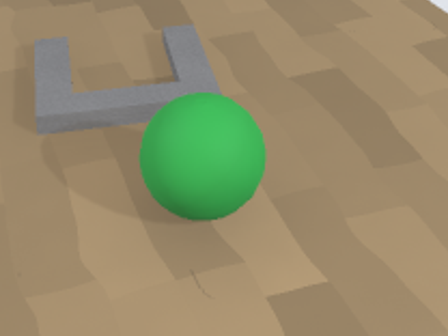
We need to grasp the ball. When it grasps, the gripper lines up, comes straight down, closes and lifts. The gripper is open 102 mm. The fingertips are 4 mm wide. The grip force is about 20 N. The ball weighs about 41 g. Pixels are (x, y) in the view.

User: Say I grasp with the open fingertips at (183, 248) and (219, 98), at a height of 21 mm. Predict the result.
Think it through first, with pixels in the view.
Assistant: Way in: clear.
The fingers overlap it by 29 mm from their tips.
Width at the pads: 50 mm
Once gripped, the pads press on it head-on.
Weight: about 41 g
Center of mass: (202, 155), 1 mm horizontally from the middle of where it's gripped
The pads can hold that.
Answer: It's held firmly, and lifts cleanly.
